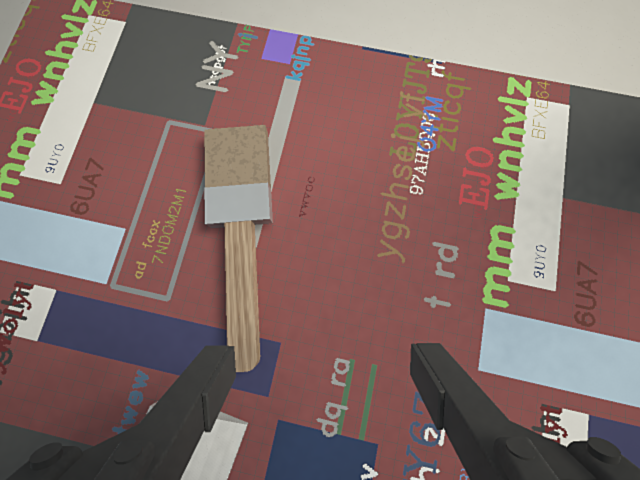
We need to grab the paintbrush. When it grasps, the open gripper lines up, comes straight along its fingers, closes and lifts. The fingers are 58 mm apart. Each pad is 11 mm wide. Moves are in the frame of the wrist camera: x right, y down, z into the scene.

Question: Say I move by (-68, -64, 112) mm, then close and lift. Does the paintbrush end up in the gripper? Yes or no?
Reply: No

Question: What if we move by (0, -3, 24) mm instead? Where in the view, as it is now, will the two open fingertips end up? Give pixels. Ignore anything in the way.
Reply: (251, 329) and (393, 328)

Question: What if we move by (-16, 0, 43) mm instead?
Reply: (226, 325) and (350, 323)
